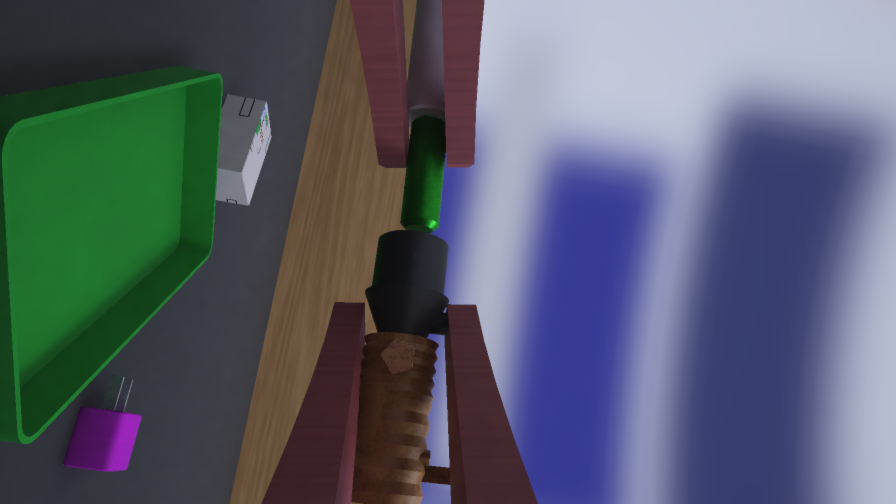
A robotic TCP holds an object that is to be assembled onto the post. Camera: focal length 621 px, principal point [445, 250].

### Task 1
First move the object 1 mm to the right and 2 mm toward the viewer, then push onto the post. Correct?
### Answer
No. Tilt the object's rear end 2° away from the viewer, pivoting on its leading end. Then make that move, and guide it straight on.
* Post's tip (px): [418, 229]
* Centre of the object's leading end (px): [413, 243]
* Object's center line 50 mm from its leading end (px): [387, 455]
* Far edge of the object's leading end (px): [412, 255]
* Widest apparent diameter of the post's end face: 27 px
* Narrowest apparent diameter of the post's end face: 10 px
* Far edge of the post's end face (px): [418, 234]
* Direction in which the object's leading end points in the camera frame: [0.10, -0.93, 0.36]
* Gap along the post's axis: 3 mm
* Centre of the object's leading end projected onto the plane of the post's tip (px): [414, 232]
